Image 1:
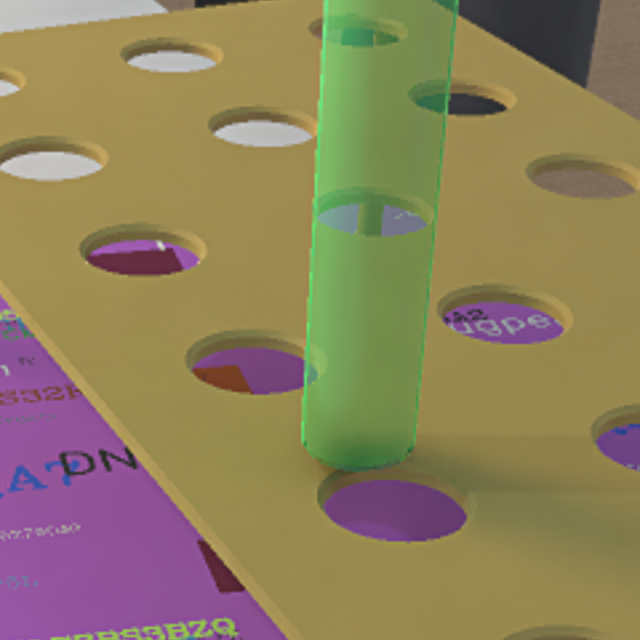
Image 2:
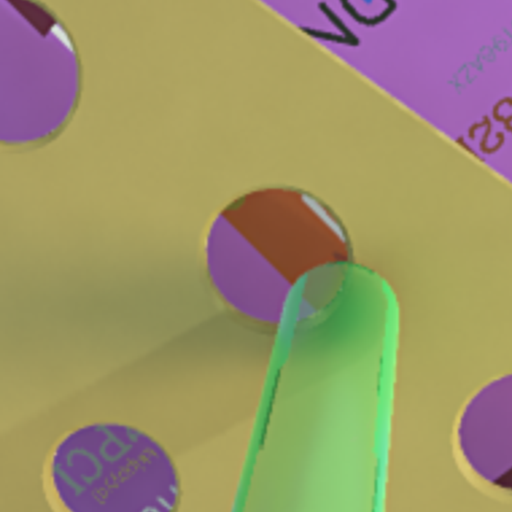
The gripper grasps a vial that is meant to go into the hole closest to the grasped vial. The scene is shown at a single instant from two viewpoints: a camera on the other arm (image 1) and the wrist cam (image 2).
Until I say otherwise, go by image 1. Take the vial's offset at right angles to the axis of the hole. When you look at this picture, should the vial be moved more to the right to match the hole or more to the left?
right
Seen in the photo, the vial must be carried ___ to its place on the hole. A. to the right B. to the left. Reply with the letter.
A
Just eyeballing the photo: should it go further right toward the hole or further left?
It should go further right.
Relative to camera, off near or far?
Far
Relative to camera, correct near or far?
Near
